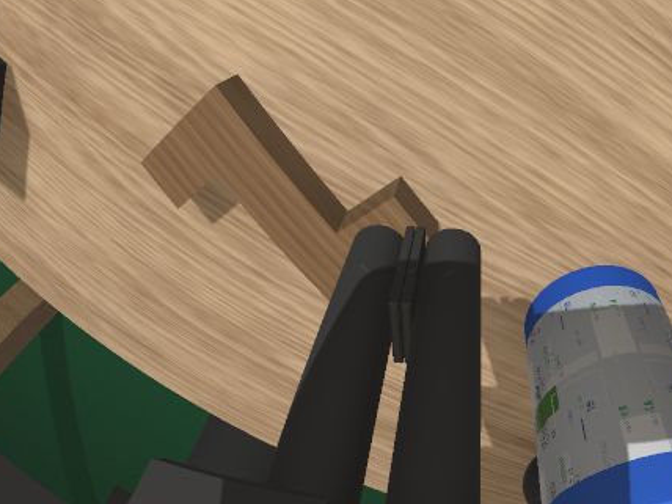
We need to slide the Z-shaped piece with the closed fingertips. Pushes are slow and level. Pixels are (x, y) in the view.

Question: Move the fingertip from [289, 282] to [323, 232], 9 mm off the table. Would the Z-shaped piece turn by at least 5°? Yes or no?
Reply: Yes
